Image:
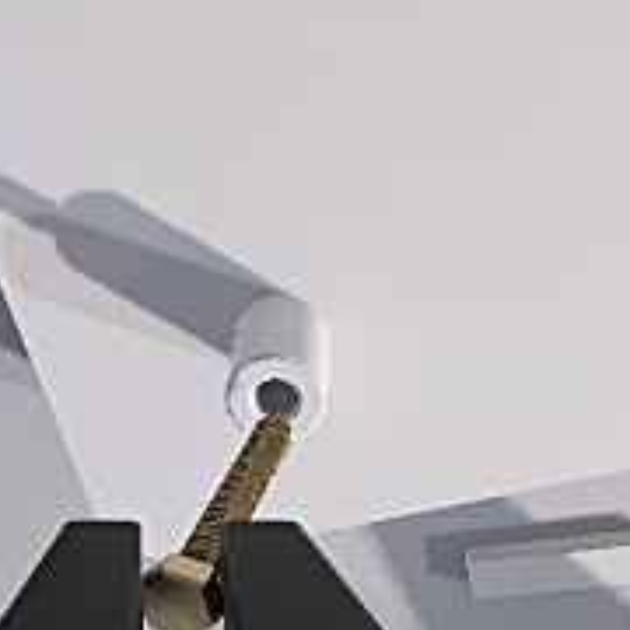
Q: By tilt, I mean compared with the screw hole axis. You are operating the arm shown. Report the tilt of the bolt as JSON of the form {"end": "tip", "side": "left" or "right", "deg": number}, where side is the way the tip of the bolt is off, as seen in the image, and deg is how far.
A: {"end": "tip", "side": "right", "deg": 12.0}
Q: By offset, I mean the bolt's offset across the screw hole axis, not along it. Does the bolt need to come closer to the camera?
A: Yes.
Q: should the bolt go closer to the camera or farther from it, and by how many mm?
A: closer to the camera, 1.4 mm
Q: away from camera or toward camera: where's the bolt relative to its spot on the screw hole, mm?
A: away from camera, 1.4 mm
